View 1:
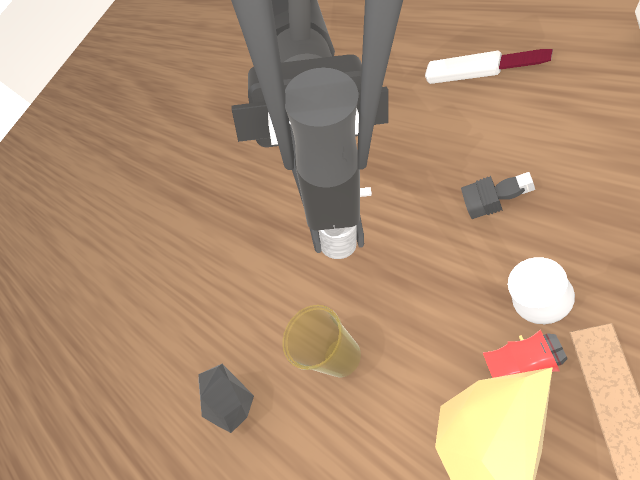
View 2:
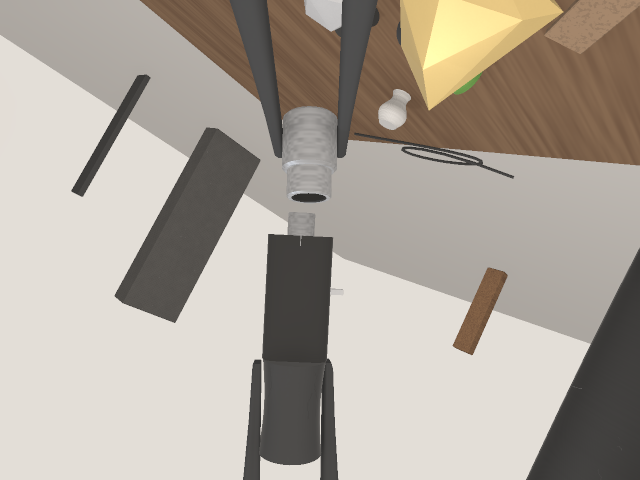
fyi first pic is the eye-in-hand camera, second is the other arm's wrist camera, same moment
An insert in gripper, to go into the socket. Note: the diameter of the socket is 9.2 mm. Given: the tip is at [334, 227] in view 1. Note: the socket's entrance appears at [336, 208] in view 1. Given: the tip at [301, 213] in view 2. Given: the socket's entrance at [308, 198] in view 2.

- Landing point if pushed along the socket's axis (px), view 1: [334, 230]

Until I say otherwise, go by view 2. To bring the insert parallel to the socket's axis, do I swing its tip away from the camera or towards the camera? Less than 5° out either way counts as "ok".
Away

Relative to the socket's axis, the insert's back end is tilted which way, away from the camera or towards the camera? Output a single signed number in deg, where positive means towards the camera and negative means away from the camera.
-11

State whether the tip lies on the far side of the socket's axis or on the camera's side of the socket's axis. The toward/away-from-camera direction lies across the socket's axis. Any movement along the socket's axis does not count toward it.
Far side

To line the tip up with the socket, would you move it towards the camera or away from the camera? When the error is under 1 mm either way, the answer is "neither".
Towards
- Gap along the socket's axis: 1.7 mm
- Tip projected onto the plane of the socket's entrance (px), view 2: [302, 207]
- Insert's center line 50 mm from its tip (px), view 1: [325, 147]
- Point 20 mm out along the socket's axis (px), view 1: [334, 172]
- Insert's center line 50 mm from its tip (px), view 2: [293, 380]
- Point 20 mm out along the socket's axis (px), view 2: [307, 269]
